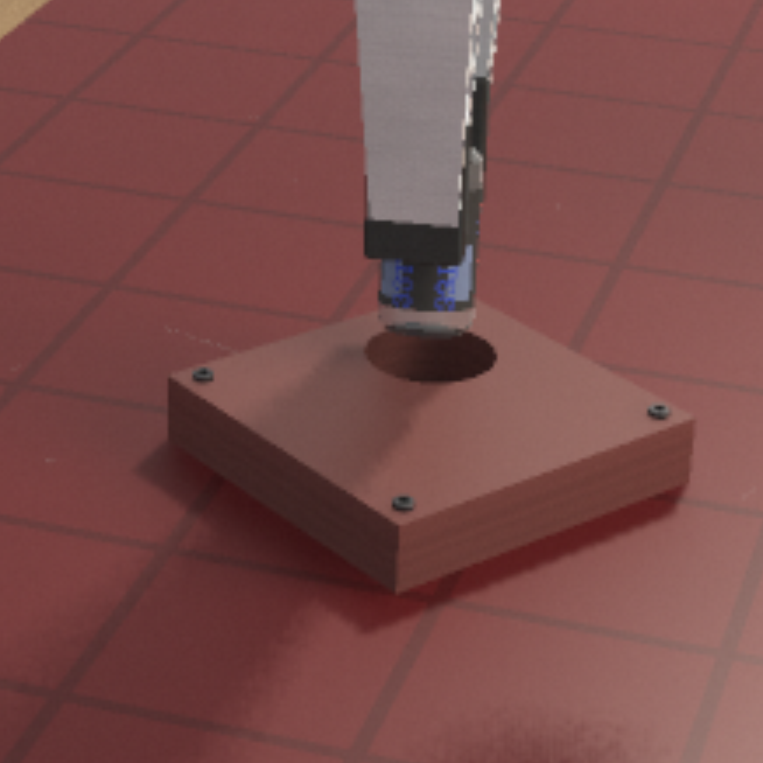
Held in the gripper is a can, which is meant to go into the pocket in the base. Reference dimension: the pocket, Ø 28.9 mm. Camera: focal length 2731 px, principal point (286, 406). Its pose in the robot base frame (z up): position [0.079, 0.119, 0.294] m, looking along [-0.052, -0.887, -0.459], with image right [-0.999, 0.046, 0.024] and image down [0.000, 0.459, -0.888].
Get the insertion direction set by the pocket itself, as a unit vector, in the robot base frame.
[0.00, 0.00, -1.00]
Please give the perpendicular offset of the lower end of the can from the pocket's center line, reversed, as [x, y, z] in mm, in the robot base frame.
[-1.5, 0.4, 0.0]
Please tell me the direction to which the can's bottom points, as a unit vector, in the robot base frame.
[0.04, 0.25, -0.97]
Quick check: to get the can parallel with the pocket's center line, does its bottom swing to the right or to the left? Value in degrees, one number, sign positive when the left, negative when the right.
-0.4
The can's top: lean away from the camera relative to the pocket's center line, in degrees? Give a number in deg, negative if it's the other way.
+14.9
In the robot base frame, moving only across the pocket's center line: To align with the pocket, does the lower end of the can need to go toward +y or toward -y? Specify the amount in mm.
+y, 0.4 mm
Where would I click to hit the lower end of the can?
(424, 330)
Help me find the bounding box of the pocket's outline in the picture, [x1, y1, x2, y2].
[364, 324, 496, 383]
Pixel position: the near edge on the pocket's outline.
(429, 383)
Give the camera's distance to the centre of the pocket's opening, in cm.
59.6 cm
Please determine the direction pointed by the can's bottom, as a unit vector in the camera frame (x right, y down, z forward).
[-0.05, 0.98, 0.22]
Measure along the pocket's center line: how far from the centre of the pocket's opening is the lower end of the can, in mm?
5.5 mm
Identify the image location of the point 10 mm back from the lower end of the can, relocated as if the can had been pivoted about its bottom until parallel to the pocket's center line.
(426, 288)
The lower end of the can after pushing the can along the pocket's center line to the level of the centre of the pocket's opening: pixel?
(423, 352)
